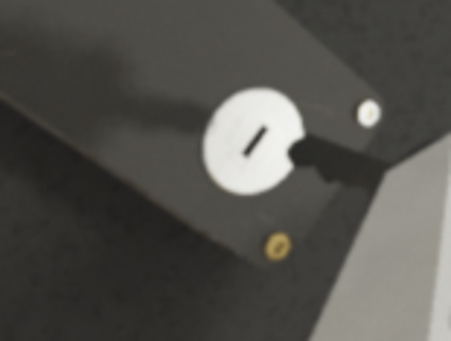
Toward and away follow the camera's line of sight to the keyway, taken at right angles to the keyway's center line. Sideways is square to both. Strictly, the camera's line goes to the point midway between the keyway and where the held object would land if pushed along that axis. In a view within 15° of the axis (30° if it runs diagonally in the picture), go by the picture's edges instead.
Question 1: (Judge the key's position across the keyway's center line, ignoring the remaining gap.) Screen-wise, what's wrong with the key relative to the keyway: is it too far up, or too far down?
It's too far up on the screen.

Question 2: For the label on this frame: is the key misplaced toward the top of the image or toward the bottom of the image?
Top

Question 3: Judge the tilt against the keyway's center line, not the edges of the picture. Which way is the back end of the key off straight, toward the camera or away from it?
Away from the camera, by 7°.
